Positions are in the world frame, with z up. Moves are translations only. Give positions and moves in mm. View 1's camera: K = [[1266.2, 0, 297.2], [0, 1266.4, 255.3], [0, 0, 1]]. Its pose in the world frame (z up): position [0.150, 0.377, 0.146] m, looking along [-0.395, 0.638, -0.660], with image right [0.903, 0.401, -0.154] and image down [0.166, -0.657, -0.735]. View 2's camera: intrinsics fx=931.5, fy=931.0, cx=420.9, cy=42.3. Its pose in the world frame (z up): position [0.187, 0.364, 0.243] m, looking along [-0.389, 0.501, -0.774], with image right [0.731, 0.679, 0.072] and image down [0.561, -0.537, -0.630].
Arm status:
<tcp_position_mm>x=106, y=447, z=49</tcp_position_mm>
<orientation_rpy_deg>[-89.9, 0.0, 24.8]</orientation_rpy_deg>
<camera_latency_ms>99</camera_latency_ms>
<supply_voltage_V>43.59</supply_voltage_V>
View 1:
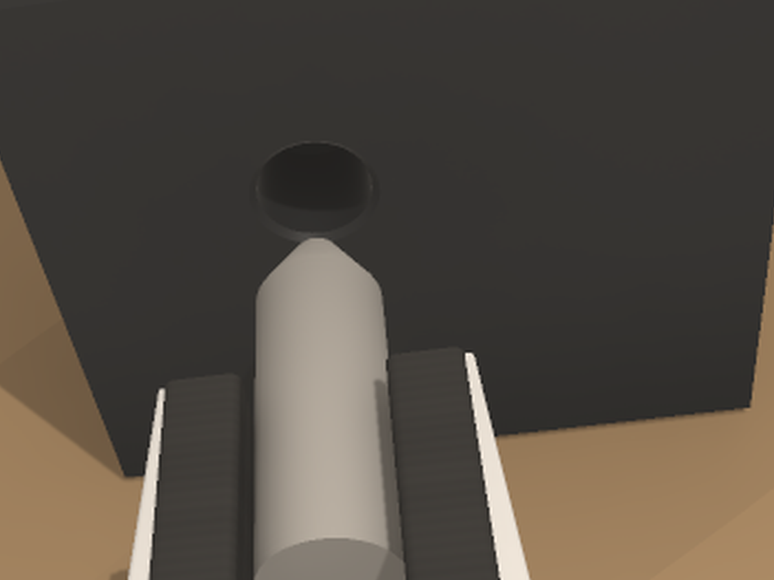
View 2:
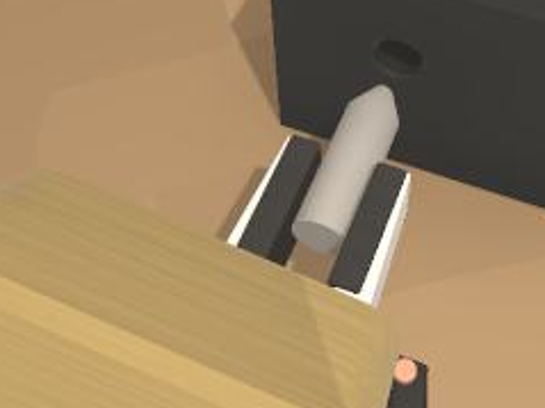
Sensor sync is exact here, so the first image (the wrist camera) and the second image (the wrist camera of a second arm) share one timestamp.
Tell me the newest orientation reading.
[-89.9, 0.0, 24.8]
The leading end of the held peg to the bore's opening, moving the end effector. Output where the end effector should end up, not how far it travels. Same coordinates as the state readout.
x=101, y=457, z=49
